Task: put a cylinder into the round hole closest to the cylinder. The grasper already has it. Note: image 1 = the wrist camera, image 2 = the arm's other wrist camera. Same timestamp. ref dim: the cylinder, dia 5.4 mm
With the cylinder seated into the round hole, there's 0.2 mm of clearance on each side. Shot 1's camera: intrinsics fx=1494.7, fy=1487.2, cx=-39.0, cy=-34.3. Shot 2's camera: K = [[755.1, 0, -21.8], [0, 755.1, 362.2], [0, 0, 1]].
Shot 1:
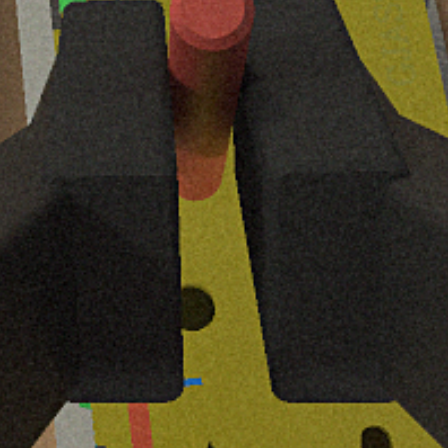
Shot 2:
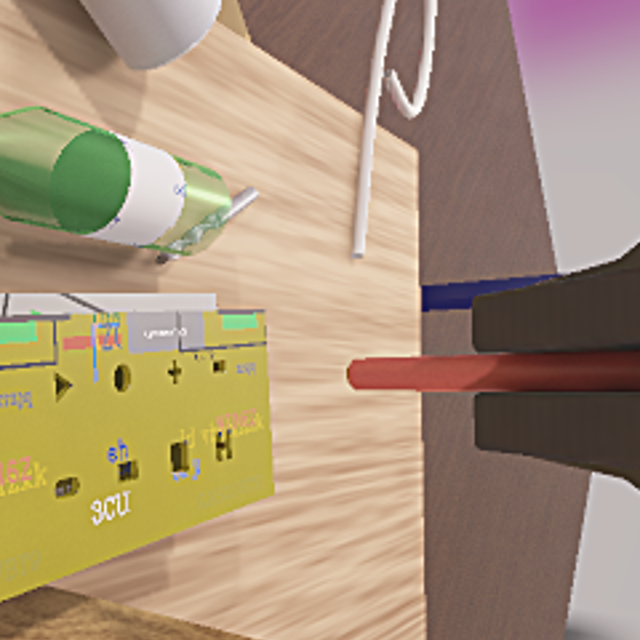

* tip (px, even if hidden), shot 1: (194, 174)
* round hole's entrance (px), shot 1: (191, 307)
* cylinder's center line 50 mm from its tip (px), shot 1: (211, 16)
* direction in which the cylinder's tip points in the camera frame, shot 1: [0.12, 0.34, 0.93]
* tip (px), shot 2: (352, 374)
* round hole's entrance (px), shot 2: (123, 378)
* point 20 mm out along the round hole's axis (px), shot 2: (213, 377)
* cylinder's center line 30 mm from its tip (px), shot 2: (581, 371)
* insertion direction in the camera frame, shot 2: [-0.68, 0.02, 0.73]
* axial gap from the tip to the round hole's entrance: 42.9 mm
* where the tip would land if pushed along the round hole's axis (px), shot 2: (134, 377)
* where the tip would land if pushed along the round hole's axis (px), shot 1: (187, 276)

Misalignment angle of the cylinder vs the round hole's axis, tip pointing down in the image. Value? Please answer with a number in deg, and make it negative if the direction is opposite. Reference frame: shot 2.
0

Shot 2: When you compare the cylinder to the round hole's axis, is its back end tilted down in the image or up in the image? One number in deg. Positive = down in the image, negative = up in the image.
0

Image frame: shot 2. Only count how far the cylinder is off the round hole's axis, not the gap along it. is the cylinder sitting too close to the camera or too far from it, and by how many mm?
too far from the camera, 3.7 mm

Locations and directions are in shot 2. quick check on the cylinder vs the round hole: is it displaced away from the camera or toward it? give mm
away from the camera, 3.7 mm

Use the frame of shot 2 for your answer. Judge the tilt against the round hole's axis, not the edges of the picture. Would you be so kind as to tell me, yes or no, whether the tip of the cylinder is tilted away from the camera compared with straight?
Yes
